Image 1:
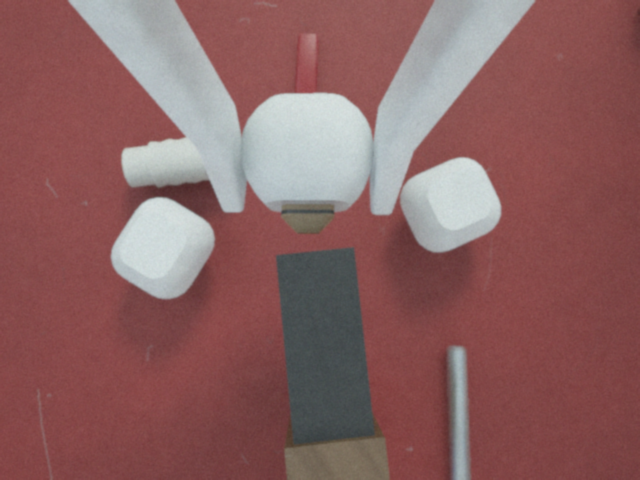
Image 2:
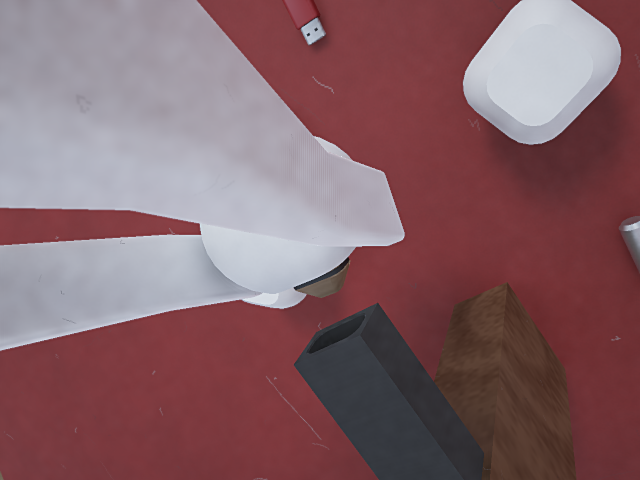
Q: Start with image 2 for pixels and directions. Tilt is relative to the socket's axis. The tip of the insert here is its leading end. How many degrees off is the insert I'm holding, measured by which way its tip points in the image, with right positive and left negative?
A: -5°
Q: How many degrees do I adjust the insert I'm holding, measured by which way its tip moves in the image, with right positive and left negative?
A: 5°
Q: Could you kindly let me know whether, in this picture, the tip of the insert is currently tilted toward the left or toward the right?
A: The tip is tilted toward the left.
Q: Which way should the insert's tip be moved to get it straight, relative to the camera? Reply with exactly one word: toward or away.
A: toward
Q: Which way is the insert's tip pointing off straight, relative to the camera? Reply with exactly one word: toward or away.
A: away
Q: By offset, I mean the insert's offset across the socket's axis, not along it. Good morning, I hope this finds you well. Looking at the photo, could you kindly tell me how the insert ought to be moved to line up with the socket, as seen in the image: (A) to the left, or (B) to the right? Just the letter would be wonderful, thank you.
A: A
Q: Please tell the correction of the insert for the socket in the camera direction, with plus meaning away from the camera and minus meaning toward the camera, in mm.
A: -9.4 mm
